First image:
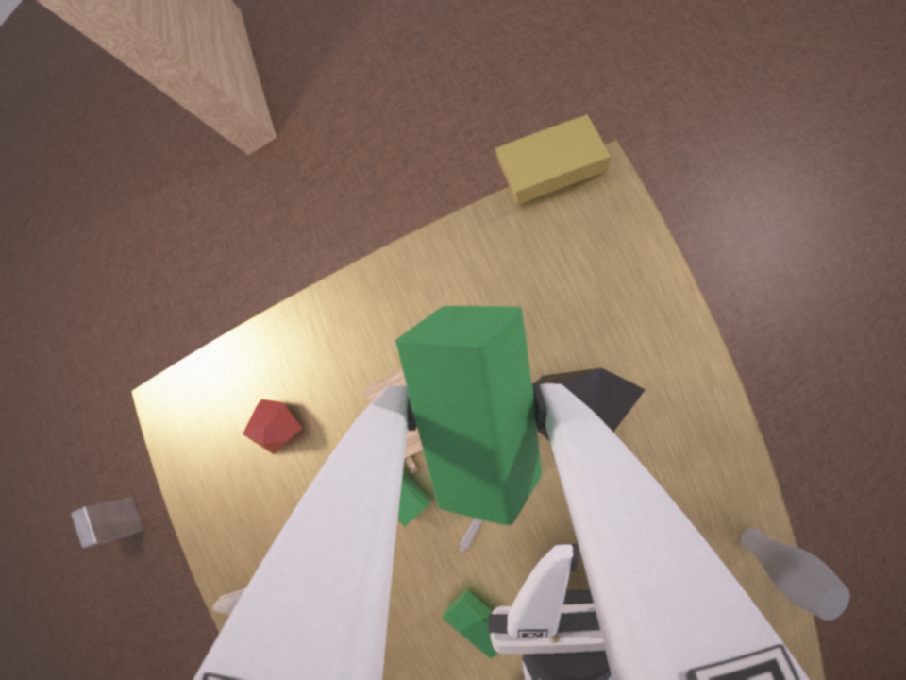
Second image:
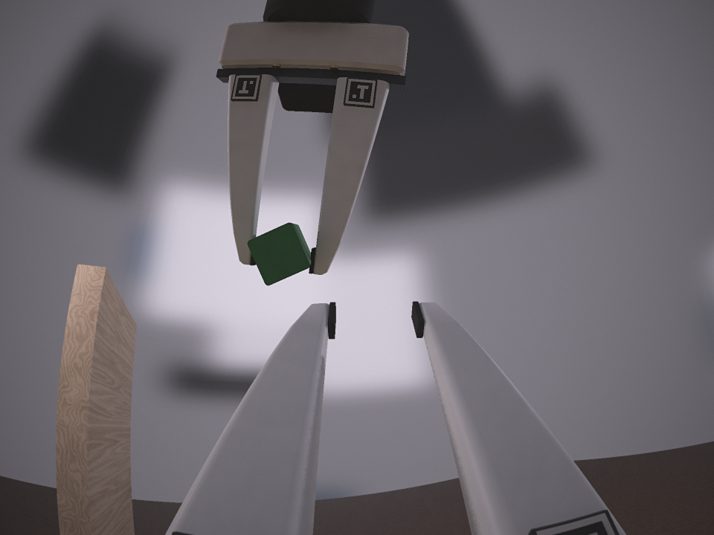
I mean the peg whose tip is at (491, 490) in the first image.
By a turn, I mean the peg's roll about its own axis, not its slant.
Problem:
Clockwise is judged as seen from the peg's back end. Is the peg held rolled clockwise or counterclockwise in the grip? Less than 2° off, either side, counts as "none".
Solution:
clockwise

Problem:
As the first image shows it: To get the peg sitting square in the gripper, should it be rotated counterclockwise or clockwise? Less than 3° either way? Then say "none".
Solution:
counterclockwise

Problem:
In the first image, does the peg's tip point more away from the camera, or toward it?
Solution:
away

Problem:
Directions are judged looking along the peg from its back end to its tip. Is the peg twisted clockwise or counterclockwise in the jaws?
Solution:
clockwise

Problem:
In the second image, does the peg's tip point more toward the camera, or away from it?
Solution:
toward
